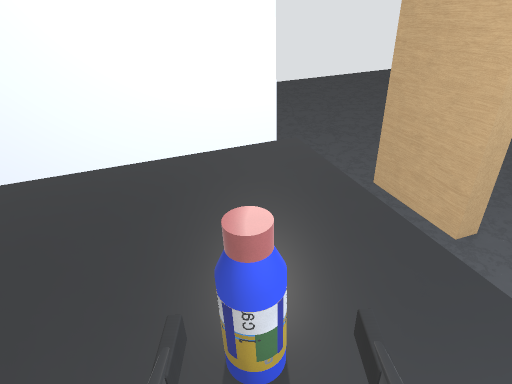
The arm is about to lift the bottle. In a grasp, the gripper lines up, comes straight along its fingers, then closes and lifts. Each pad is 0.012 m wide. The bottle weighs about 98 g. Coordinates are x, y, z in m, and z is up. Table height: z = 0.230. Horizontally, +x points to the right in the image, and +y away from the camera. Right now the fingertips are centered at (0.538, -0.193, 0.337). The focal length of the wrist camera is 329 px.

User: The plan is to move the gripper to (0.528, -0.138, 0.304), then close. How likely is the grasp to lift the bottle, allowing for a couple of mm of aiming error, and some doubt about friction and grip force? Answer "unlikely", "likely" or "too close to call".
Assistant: likely
